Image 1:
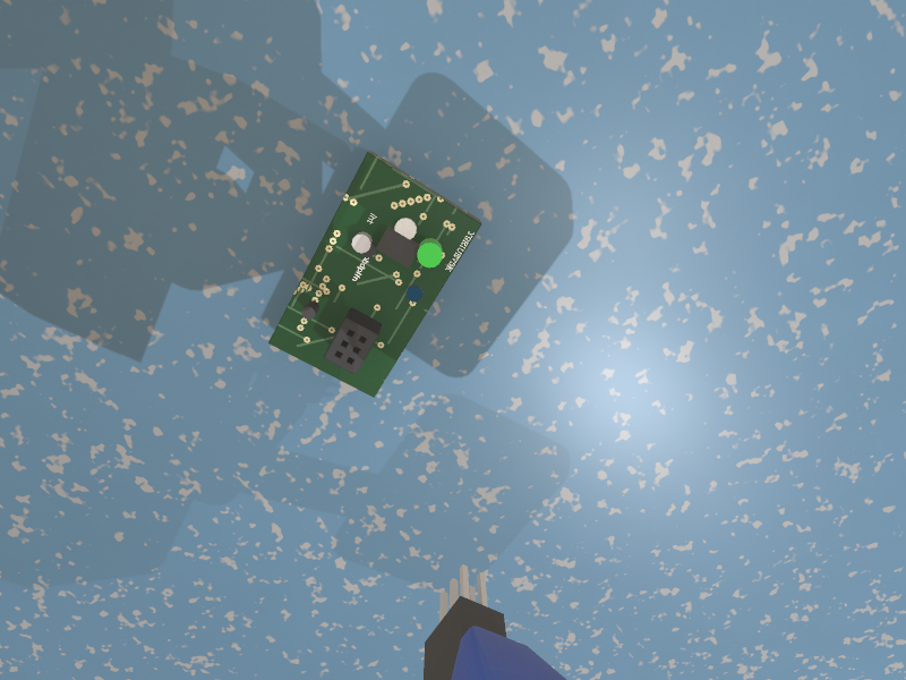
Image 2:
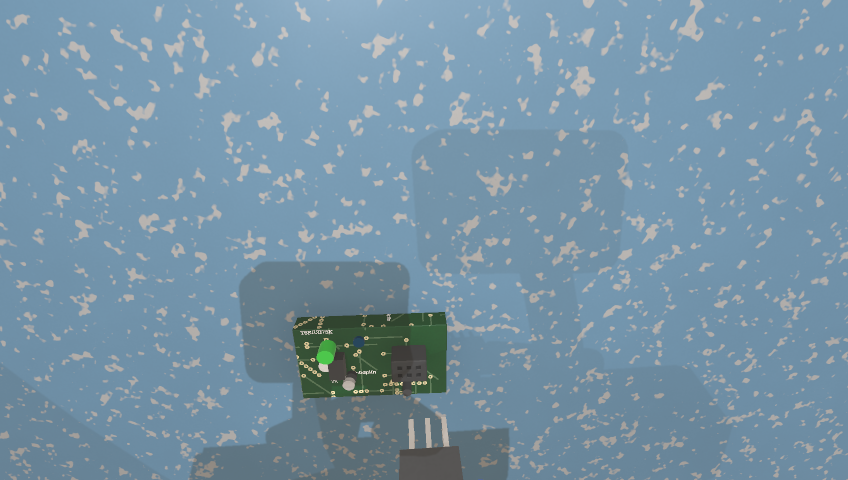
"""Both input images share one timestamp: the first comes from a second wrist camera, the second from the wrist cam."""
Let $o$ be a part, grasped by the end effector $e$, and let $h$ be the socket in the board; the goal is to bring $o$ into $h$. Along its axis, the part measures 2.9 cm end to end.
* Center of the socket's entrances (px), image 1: (350, 347)

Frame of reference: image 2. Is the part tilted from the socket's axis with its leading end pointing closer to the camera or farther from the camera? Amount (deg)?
Closer, 1 deg
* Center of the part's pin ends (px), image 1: (462, 584)
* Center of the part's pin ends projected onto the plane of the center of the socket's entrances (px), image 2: (419, 290)
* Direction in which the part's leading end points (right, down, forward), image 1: [-0.02, -0.36, 0.93]
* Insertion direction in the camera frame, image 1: [-0.03, -0.37, 0.93]
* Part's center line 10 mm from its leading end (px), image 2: (430, 467)

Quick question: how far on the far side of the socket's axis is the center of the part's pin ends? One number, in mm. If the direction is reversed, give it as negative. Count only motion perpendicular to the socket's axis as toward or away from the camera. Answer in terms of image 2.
-35.0
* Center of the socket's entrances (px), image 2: (409, 371)

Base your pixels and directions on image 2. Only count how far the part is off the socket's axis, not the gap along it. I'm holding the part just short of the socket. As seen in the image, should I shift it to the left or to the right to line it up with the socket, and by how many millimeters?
To the left, 4.7 mm

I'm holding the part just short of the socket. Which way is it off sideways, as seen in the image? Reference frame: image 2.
Right.
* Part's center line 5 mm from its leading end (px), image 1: (463, 608)
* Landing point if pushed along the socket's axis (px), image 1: (453, 420)
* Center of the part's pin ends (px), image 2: (427, 425)
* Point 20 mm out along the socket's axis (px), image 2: (409, 413)
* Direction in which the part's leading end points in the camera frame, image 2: [-0.04, -0.39, 0.92]

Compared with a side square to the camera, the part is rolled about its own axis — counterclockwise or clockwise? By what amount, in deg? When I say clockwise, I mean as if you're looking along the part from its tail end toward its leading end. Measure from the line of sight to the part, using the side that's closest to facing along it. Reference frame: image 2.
0 deg
